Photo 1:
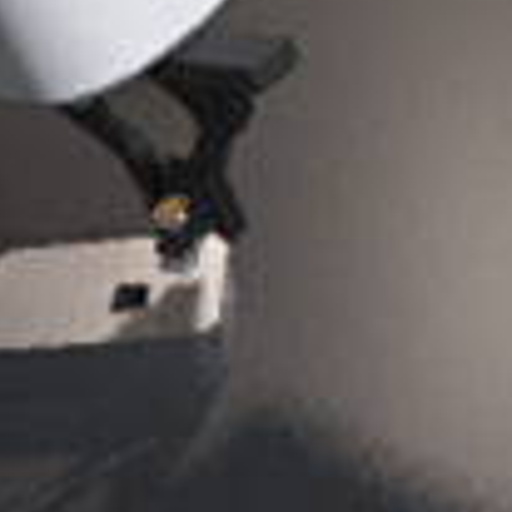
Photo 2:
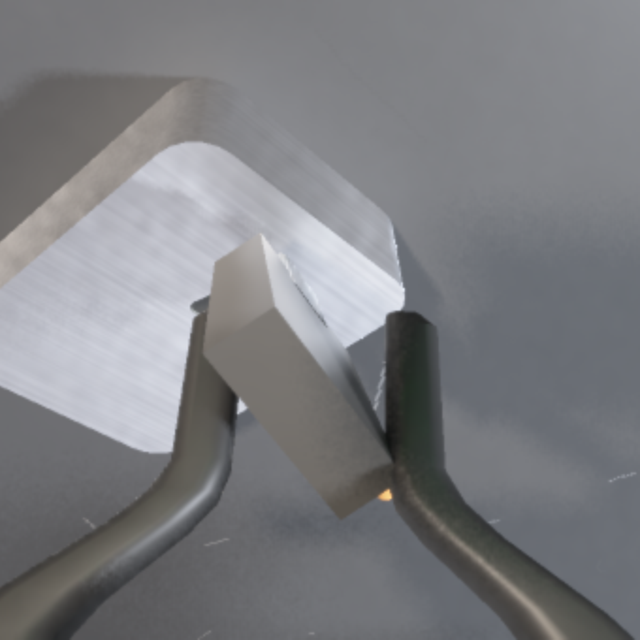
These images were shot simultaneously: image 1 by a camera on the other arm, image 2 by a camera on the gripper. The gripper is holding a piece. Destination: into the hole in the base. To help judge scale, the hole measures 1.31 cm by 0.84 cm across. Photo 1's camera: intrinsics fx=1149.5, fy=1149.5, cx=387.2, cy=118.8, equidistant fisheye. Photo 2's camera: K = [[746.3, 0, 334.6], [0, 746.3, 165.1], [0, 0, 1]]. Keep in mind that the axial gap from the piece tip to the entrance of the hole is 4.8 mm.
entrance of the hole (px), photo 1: (130, 297)
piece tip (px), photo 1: (178, 267)
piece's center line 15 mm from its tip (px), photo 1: (190, 206)
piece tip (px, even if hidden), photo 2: (278, 288)
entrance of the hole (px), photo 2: (239, 314)
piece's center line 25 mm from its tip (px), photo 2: (304, 395)
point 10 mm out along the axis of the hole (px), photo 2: (236, 370)
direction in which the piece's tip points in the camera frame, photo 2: [-0.18, -0.29, 0.94]
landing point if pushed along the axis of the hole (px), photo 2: (278, 263)
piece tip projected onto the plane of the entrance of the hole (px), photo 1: (181, 284)

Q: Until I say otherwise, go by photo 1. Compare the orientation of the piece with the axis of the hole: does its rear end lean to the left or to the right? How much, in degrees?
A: right, 21 degrees

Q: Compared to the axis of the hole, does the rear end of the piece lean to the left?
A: no

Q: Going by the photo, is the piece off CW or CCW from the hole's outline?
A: It's off 13° CW.

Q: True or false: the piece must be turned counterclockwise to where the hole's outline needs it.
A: True

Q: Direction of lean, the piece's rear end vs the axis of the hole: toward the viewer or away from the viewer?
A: away

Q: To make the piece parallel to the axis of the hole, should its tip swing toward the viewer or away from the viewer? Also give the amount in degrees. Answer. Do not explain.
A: away, 7 degrees

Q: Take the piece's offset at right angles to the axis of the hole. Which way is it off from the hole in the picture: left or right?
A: Right

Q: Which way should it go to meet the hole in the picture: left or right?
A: Left

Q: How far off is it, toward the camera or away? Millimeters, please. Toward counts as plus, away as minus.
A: -1.1 mm

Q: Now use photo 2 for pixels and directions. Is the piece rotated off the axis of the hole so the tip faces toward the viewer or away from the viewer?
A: away

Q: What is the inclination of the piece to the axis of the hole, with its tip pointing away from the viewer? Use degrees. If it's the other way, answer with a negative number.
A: +21

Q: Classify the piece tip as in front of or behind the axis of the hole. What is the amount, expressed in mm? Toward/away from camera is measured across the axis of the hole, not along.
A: in front, 11.1 mm
